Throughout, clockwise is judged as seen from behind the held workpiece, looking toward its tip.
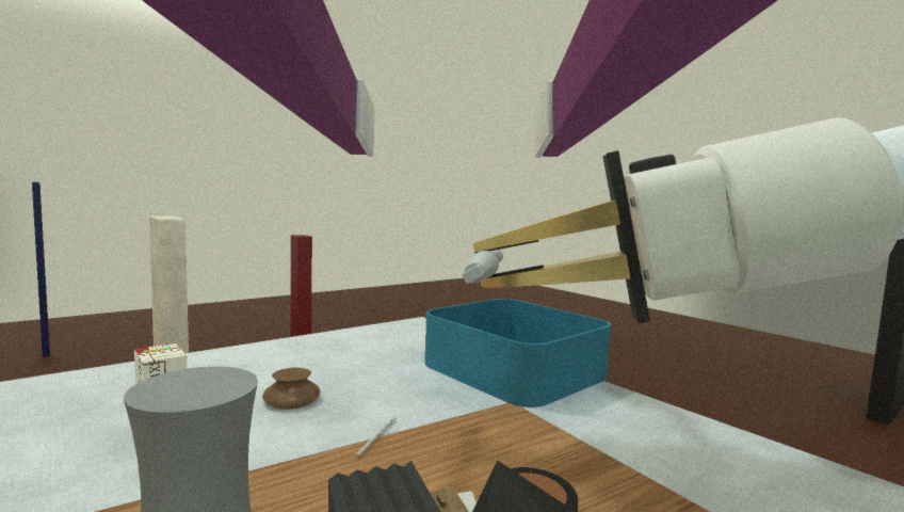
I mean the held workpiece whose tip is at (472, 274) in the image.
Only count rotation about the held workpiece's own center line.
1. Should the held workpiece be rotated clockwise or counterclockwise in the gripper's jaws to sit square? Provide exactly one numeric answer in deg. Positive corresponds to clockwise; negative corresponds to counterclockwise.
-18
